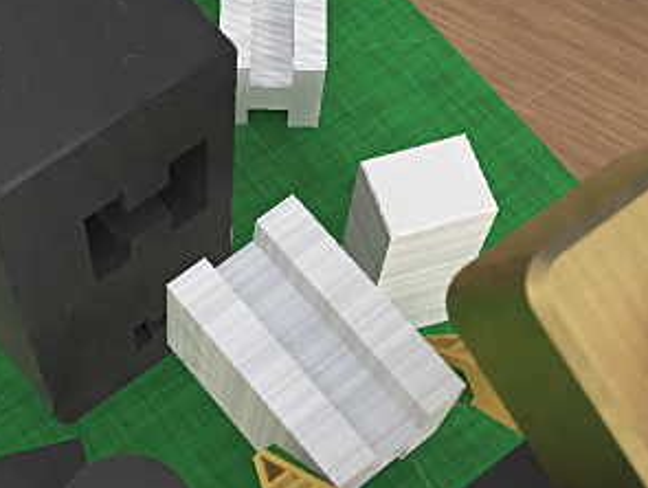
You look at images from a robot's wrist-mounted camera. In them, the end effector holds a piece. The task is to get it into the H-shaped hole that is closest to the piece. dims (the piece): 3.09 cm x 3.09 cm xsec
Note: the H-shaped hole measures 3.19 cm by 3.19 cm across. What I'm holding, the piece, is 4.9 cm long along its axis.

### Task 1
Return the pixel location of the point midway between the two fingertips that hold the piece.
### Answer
(342, 408)

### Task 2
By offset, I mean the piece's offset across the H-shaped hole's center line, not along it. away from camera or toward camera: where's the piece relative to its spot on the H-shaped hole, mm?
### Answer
toward camera, 16.2 mm

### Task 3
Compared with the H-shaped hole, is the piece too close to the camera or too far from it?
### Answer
Too close

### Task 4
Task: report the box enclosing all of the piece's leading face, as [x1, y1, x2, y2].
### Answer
[166, 196, 292, 340]

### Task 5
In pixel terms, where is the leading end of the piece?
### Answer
(227, 271)

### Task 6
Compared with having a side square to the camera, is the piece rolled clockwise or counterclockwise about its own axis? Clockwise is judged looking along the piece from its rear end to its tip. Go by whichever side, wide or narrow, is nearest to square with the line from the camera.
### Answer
Clockwise

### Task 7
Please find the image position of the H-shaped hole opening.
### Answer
(149, 213)

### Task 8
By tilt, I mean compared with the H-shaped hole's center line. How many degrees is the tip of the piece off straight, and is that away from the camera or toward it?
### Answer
3°, toward the camera

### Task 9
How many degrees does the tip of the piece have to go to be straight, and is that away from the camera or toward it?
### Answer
3°, away from the camera

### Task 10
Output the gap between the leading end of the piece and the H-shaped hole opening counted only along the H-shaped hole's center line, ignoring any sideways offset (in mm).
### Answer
27.5 mm

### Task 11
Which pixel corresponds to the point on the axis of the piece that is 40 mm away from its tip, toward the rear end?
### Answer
(357, 421)

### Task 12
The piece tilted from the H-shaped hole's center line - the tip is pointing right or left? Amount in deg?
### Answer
Left, 1 degree

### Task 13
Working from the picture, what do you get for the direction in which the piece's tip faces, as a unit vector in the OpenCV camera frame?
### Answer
[-0.62, -0.73, 0.27]

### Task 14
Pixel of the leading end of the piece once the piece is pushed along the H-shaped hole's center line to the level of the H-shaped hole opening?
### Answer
(146, 175)

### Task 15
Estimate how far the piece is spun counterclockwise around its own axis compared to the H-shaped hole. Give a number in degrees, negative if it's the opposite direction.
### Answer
-1
